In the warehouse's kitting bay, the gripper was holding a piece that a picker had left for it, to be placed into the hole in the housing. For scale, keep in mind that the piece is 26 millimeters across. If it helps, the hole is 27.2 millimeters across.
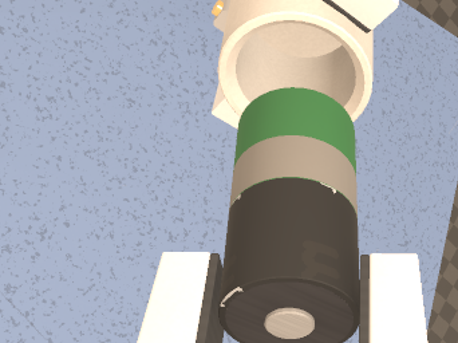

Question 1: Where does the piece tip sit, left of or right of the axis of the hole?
right
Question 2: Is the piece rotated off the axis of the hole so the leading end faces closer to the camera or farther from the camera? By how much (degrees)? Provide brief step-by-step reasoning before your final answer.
Leading end at [296, 134]
50 mm back along its center line: [289, 320]
If it were straight, that would be at [279, 320]
The difference has a component of 0.9 px closer to the camera
At about 2.99 px/mm, that's 0.9 / 2.99 = 0.3 mm
Its rear end leans asin(0.3 / 50) = 0° that way
=> 0°
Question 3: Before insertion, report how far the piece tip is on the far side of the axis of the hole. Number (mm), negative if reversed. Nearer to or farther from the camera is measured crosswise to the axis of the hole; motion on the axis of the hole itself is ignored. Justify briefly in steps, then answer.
Leading end at [296, 134], hole at [295, 82]
Gap along the axis ≈ 10.6 mm
Pushed straight in, it lands at [299, 102]
Its miss has a component of 19.6 px farther from the camera
Scale that way ≈ 3.55 px/mm
Offset = 19.6 / 3.55 = 5.5 mm
=> +5.5
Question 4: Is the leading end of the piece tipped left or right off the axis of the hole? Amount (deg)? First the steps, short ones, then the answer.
Leading end at [296, 134]
50 mm back along its center line: [289, 320]
If it were straight, that would be at [279, 320]
The difference has a component of 9.8 px right
At about 5.48 px/mm, that's 9.8 / 5.48 = 1.8 mm
Its rear end leans asin(1.8 / 50) = 2° that way, so its leading end points left
=> left, 2°
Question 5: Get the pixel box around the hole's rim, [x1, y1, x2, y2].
[235, 28, 355, 129]
